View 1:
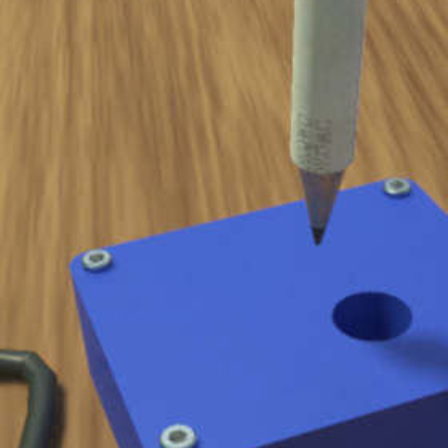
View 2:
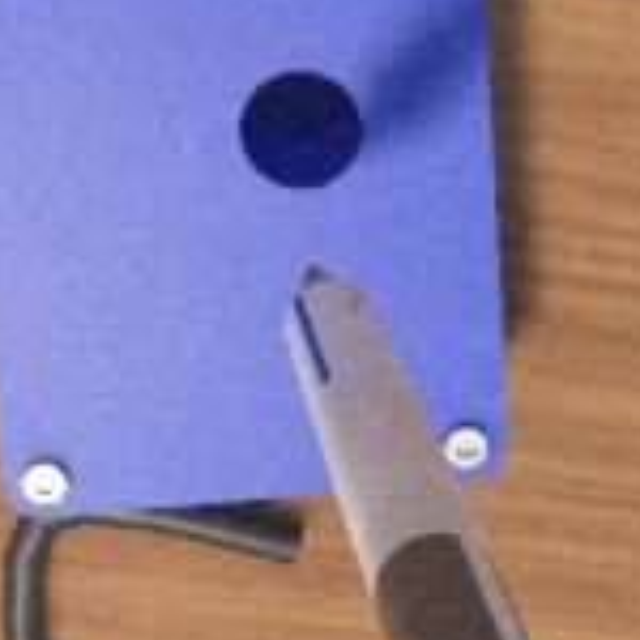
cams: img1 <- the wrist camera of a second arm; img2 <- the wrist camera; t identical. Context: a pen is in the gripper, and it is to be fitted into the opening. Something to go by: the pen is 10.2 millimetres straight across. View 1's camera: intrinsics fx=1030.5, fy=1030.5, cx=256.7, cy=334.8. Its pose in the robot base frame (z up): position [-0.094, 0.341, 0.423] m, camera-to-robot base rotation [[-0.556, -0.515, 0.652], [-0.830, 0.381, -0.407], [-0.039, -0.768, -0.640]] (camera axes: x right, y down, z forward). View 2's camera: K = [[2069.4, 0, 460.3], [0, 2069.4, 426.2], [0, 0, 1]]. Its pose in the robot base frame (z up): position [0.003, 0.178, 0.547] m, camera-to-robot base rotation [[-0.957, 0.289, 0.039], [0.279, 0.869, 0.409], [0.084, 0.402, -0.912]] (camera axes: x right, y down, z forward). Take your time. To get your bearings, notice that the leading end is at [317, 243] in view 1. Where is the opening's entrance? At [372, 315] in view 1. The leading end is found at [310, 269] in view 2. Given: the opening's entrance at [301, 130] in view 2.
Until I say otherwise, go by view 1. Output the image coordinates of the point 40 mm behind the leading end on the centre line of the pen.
[329, 29]
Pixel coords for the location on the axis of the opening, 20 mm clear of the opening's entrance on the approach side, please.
[375, 225]
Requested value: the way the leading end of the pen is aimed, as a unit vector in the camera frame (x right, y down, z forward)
[0.00, 0.70, 0.71]
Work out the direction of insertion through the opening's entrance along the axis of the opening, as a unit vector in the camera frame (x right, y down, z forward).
[0.04, 0.77, 0.64]
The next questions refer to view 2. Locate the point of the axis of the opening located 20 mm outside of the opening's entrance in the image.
[303, 179]
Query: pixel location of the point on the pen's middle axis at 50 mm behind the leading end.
[378, 442]
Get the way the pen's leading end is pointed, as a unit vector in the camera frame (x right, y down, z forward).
[-0.19, -0.39, 0.90]
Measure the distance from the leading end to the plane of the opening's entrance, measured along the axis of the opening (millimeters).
19.2 mm
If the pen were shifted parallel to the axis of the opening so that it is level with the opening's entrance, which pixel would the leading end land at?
[307, 216]
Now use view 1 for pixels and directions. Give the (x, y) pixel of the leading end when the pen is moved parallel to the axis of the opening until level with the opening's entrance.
[317, 330]
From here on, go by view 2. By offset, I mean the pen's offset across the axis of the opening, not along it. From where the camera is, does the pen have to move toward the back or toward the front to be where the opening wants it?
front
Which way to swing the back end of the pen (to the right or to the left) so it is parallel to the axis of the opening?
Left
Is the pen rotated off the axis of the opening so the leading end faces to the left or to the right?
Left
